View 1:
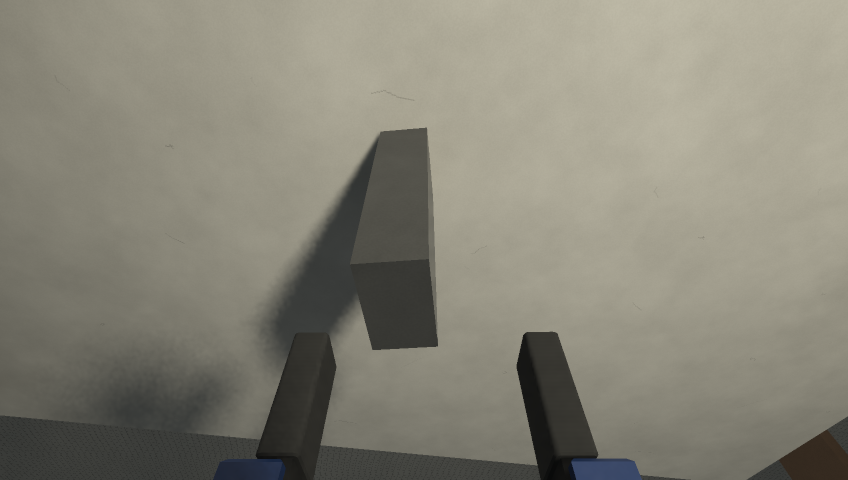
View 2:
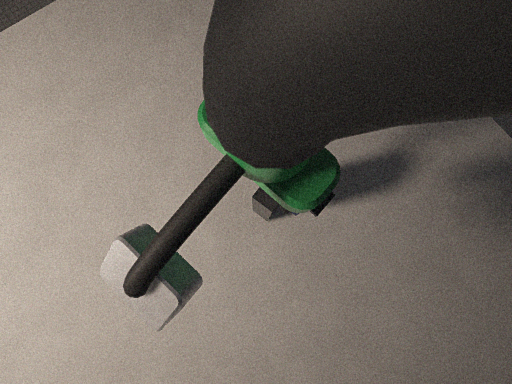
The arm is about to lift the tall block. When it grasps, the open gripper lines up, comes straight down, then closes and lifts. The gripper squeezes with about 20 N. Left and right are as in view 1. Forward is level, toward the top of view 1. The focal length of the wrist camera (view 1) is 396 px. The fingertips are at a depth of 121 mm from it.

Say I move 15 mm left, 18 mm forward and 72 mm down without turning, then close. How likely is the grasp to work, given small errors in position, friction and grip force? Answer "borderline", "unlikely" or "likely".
borderline

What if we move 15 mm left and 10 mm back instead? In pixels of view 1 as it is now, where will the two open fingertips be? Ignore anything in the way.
(292, 369) and (469, 368)

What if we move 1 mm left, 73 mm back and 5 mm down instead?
(357, 449) and (491, 448)

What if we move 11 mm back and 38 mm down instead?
(354, 290) and (497, 289)

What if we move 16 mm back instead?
(339, 380) and (512, 379)
